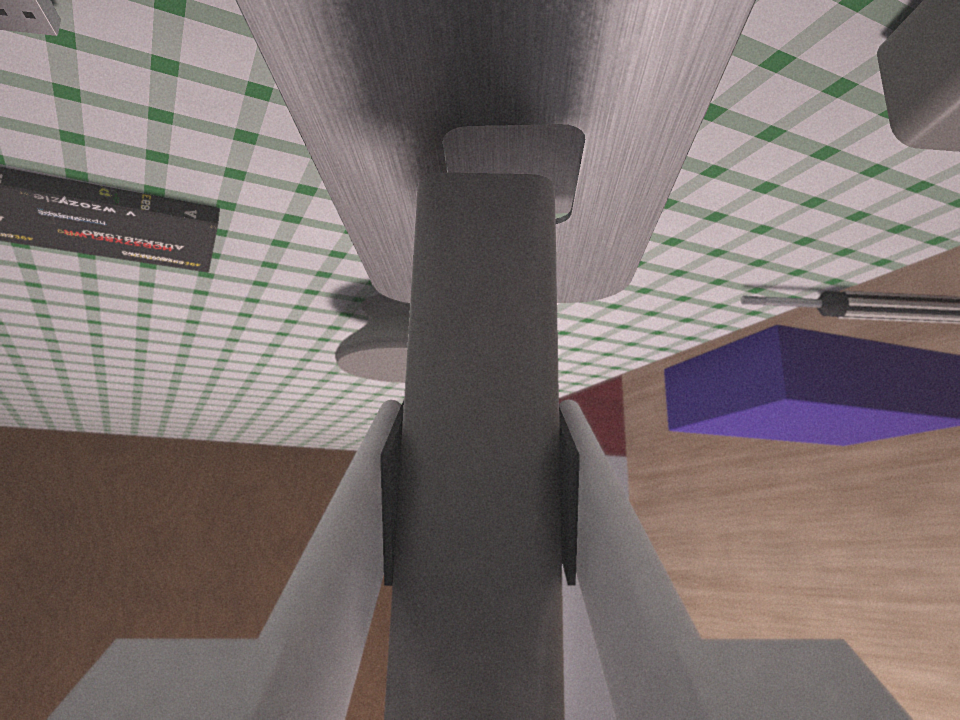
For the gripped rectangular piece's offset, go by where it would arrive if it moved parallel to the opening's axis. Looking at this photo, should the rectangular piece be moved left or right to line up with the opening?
It should be moved right.

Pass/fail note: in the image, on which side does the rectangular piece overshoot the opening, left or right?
Left

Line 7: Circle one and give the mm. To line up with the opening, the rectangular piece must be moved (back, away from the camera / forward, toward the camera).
Forward, toward the camera, 5.8 mm

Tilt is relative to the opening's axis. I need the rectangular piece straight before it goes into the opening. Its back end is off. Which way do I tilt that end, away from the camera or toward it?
Away from the camera.

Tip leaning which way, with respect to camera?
Away from the camera.

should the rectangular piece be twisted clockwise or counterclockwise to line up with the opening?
counterclockwise

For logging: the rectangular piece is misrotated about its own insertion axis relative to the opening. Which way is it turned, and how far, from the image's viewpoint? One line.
clockwise 2 degrees

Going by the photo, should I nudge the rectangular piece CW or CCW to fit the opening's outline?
Nudge it 2° CCW.
